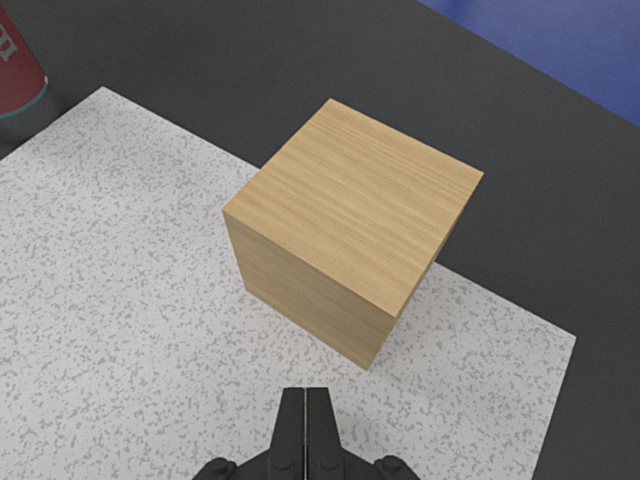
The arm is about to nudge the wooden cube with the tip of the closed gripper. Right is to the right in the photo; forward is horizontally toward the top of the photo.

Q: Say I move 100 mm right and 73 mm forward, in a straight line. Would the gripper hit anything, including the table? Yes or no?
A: Yes
